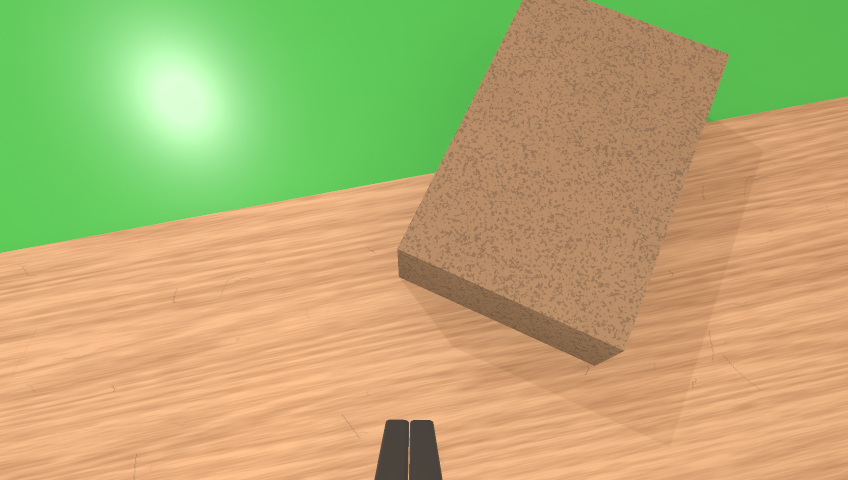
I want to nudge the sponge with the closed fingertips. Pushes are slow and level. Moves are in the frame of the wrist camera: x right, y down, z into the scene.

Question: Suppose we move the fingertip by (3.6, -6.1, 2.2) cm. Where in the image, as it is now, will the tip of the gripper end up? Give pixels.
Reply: (538, 214)

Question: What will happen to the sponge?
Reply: It slides along with almost no turn.

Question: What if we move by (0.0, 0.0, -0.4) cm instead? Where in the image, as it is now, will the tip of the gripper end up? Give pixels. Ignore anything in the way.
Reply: (408, 464)

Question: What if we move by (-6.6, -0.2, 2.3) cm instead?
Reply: (176, 422)

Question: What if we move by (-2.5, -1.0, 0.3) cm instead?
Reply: (310, 415)

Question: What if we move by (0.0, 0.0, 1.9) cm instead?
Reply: (410, 434)

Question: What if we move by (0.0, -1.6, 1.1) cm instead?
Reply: (409, 384)

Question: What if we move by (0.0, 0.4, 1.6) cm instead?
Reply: (410, 451)
